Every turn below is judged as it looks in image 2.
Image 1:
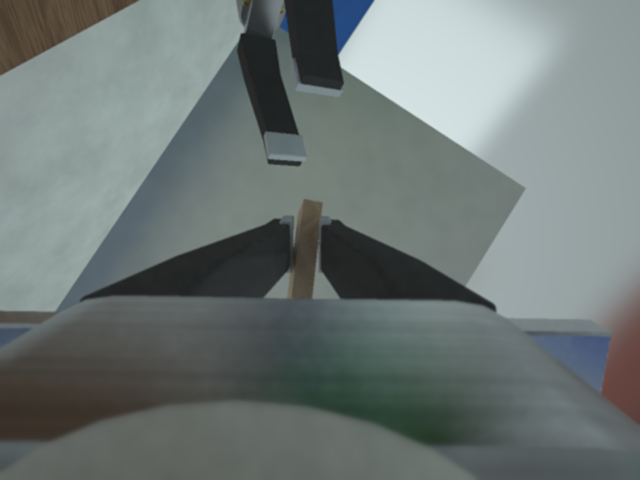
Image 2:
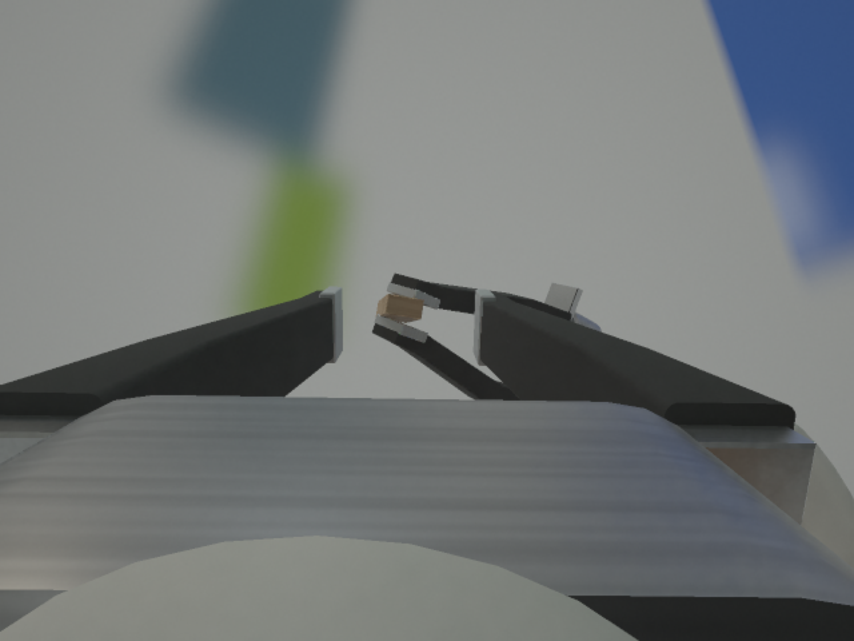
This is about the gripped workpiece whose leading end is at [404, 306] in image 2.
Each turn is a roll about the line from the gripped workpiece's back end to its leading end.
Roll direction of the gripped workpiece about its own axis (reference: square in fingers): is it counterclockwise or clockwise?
counterclockwise
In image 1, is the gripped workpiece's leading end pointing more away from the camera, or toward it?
away
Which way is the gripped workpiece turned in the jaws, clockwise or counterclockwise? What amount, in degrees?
11° counterclockwise
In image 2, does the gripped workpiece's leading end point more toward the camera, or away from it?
toward
